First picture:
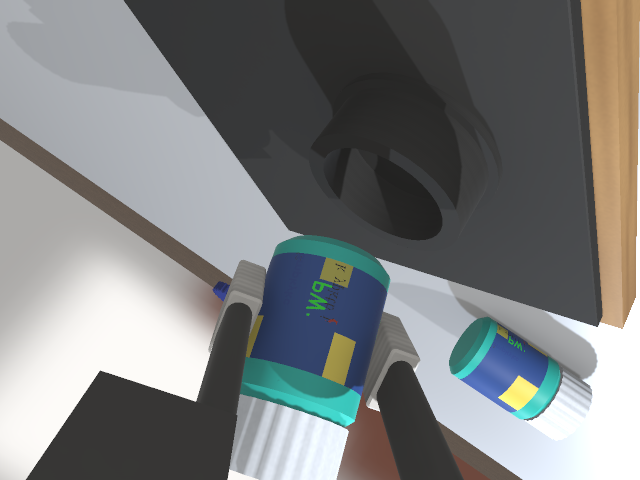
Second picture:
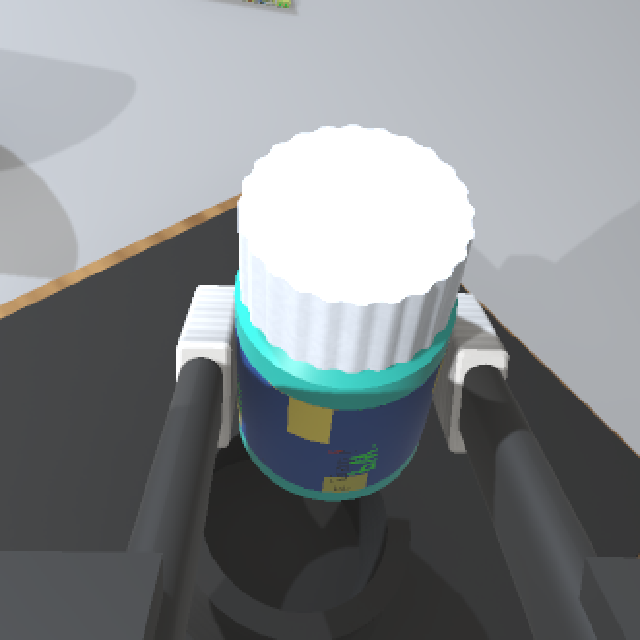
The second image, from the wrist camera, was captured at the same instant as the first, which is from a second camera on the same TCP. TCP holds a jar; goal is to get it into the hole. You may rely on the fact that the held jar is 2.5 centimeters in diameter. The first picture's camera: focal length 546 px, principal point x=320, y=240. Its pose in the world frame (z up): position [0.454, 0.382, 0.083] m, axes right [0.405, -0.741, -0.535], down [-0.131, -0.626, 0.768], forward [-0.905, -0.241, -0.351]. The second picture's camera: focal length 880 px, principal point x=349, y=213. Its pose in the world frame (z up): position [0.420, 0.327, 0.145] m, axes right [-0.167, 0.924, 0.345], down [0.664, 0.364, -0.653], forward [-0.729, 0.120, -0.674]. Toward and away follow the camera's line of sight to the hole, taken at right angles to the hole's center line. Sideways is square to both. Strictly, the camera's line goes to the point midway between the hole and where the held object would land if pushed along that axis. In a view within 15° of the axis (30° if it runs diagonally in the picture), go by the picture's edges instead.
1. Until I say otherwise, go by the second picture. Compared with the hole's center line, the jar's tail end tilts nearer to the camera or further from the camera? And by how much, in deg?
nearer, 11°
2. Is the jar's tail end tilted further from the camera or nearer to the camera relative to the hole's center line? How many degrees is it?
nearer, 11°
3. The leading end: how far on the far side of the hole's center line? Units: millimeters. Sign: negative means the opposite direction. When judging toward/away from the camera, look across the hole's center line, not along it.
5.8
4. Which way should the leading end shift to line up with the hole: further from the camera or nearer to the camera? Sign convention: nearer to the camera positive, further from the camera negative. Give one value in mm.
5.8
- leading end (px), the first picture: x=334, y=258
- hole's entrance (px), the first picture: x=380, y=197
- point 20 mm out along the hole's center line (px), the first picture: x=329, y=272
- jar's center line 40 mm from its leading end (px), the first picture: x=275, y=454
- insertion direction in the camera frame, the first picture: [0.53, -0.77, 0.35]
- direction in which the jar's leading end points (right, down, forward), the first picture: [0.28, -0.89, 0.37]
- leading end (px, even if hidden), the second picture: x=330, y=419
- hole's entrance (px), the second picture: x=296, y=510
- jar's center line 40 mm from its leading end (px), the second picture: x=353, y=235
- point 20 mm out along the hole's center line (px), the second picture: x=343, y=444
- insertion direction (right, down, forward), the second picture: [-0.34, 0.65, 0.67]
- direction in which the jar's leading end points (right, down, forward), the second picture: [-0.08, 0.65, 0.75]
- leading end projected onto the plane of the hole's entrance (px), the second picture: x=297, y=467
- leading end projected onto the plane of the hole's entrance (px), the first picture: x=369, y=206
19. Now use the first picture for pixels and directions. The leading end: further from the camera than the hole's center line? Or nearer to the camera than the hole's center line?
further
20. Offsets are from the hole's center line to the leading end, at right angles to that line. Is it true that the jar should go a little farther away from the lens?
No
